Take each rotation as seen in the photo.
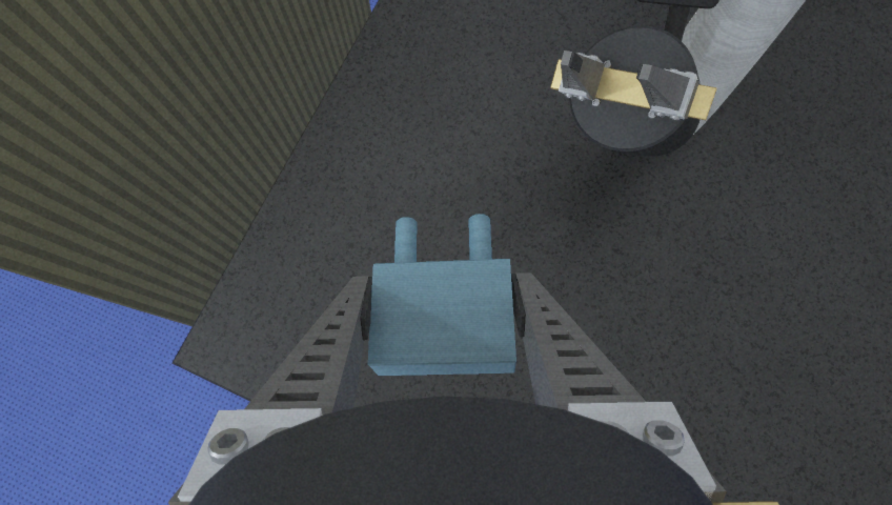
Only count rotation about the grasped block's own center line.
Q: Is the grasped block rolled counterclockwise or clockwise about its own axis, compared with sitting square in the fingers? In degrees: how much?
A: Counterclockwise, 5°

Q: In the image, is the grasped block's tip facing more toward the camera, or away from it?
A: Away

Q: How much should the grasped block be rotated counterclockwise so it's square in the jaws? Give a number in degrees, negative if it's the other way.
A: -5
